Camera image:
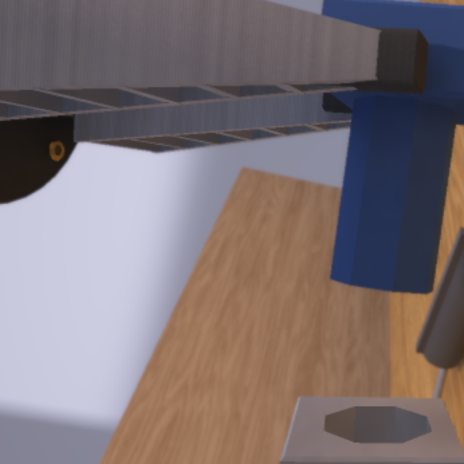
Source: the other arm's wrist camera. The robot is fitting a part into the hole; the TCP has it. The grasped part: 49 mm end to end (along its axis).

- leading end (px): (382, 285)
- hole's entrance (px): (377, 423)
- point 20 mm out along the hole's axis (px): (381, 317)
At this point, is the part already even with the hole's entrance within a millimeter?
no
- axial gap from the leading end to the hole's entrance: 25.5 mm
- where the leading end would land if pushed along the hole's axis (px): (377, 417)
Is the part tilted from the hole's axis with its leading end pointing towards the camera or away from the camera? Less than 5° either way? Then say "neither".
neither
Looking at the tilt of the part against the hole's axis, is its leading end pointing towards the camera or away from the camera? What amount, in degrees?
towards, 3°
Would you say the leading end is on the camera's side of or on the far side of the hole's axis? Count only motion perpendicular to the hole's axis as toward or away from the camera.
far side
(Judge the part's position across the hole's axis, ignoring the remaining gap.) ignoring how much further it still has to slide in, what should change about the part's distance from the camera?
make it closer
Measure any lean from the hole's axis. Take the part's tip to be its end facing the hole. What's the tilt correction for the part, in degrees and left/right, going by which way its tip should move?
6° right
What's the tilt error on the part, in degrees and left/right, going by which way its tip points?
6° left
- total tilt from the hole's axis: 6°
